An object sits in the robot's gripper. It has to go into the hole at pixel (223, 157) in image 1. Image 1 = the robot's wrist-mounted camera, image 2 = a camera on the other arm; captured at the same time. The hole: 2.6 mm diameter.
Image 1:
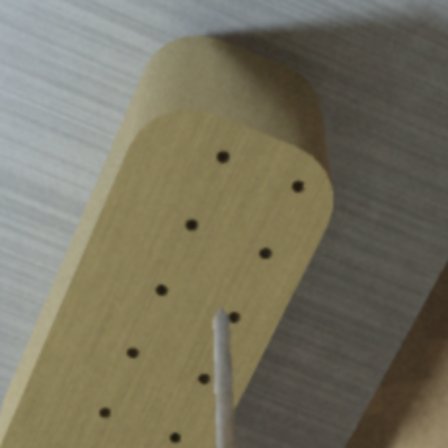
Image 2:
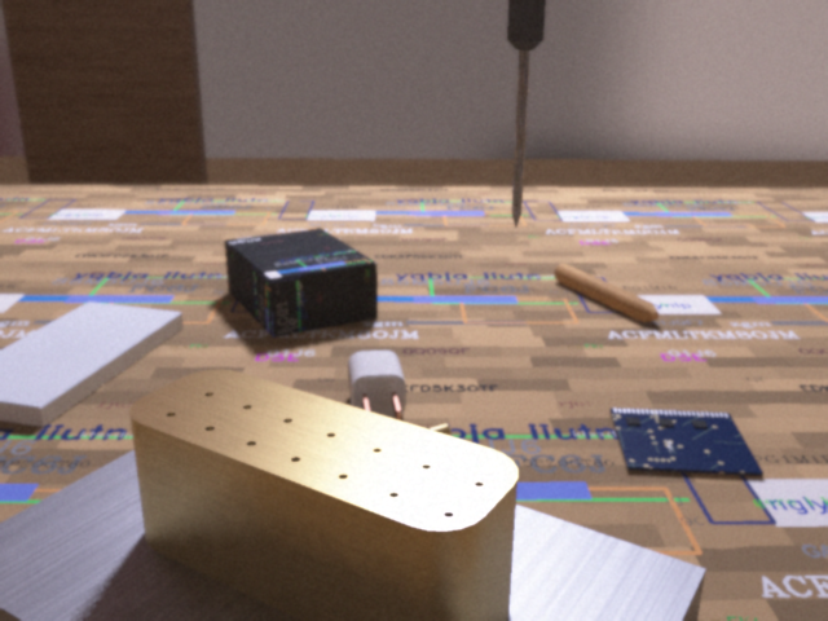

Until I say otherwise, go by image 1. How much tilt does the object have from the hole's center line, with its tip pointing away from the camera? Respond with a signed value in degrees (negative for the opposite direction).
-0.1
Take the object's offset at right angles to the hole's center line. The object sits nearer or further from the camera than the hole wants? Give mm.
Nearer, 5.8 mm.
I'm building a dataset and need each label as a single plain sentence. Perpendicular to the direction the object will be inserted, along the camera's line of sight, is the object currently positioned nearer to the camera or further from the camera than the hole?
It is positioned nearer to the camera.
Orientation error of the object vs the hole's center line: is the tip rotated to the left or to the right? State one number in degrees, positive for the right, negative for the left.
-2.1
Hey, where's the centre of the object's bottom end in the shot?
x=221, y=307
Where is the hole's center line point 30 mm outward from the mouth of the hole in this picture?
x=220, y=228
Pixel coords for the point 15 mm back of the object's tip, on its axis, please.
x=223, y=365
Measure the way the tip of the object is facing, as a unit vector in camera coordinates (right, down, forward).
[-0.04, -0.40, 0.92]
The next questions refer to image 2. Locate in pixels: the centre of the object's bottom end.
x=515, y=227
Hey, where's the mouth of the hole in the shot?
x=479, y=484
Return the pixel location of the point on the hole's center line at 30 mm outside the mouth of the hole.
x=483, y=375
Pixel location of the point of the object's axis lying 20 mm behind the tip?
x=520, y=136
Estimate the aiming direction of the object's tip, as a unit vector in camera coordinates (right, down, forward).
[0.00, 0.92, 0.39]
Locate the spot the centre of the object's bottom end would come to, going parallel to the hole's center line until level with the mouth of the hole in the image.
x=502, y=488
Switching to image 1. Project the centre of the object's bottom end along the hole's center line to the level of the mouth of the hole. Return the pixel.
x=227, y=128
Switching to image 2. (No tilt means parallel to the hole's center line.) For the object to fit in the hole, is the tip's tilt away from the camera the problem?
Yes
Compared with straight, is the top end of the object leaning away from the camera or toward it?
Toward
